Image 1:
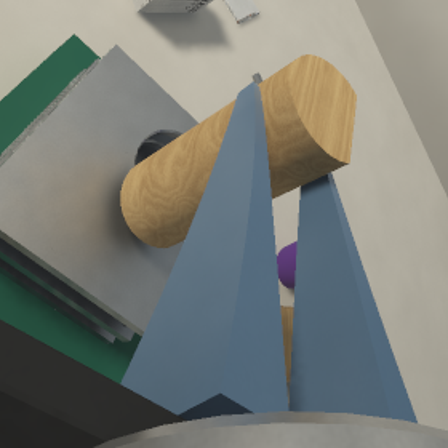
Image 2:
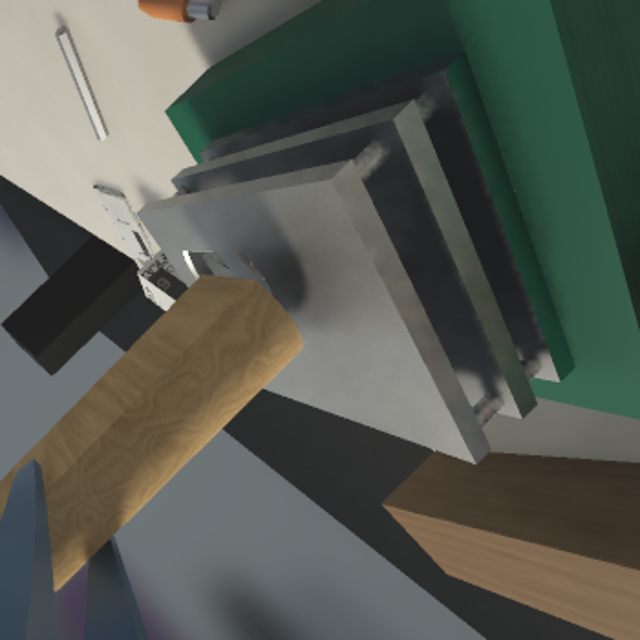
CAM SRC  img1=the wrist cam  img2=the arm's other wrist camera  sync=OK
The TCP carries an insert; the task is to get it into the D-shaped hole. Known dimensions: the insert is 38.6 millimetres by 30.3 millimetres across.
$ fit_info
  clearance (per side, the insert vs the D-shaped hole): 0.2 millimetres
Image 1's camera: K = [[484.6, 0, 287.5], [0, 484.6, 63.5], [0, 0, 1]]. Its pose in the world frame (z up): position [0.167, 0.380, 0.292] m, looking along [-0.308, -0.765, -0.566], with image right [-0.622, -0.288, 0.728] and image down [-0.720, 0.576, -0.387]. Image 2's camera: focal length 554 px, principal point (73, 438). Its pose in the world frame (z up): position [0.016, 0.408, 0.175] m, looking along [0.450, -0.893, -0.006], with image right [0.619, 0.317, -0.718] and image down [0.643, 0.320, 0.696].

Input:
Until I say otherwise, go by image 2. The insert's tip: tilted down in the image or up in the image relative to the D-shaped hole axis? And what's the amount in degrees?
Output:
1 degree up
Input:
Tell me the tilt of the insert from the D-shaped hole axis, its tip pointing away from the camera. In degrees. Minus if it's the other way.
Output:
-5
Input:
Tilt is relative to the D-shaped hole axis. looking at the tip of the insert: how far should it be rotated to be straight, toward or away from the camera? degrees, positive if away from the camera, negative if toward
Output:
+5°
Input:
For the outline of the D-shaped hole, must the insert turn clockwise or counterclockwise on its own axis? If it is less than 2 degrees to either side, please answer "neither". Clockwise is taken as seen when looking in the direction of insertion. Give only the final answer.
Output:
Clockwise
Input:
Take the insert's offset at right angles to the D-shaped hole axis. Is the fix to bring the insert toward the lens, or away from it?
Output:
Away from the lens, 18 mm.
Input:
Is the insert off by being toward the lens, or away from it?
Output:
Toward the lens, 18 mm.
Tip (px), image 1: (161, 201)
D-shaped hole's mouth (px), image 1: (172, 170)
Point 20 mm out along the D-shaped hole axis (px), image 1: (199, 159)
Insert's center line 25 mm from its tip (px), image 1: (197, 182)
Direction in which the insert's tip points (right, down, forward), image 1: [-0.71, 0.47, 0.53]
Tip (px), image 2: (248, 305)
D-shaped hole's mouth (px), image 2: (228, 281)
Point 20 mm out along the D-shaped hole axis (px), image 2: (183, 324)
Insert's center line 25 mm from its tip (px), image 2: (185, 368)
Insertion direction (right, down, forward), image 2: [0.72, -0.70, 0.01]
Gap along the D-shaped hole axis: 8 mm
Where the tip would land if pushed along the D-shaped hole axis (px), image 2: (269, 285)
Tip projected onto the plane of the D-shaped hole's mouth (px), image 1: (151, 206)
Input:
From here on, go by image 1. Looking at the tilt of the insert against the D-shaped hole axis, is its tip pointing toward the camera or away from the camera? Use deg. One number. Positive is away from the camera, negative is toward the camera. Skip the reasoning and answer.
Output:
-2
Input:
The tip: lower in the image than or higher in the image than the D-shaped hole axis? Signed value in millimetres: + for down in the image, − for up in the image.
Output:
11
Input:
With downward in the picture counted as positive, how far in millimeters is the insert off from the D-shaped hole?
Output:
+11 mm
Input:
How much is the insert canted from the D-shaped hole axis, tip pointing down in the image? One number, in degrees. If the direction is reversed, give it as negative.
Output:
5
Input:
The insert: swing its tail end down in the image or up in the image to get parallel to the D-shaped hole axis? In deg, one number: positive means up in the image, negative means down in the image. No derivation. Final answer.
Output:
-5
